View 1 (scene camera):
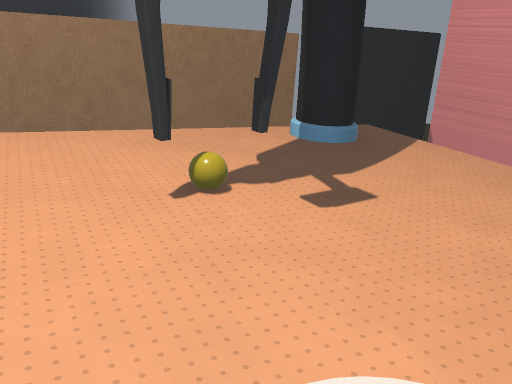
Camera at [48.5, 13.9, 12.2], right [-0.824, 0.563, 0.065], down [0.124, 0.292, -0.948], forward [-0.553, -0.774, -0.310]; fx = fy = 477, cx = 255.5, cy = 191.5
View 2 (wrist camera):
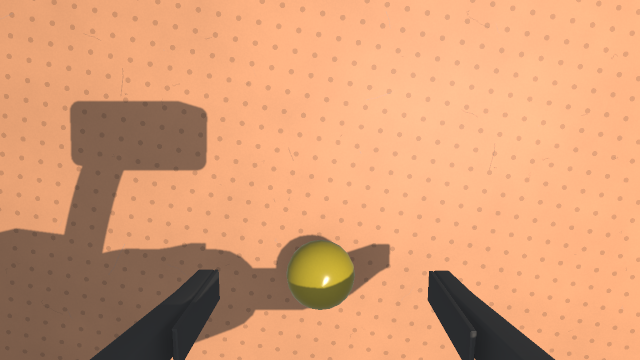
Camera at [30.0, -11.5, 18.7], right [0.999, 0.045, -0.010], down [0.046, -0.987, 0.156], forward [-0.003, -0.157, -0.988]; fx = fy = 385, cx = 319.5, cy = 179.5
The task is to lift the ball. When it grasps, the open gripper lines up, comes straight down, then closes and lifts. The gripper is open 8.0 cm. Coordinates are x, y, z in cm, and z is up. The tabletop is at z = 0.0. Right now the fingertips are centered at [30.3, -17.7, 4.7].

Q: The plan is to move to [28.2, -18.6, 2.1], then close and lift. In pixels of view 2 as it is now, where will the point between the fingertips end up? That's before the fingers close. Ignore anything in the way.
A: [275, 275]

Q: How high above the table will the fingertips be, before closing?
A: 2.1 cm

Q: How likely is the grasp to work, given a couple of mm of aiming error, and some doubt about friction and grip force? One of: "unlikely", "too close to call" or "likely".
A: too close to call

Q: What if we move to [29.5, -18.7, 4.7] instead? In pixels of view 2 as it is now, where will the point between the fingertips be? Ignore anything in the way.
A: [302, 307]

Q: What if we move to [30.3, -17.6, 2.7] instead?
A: [323, 262]
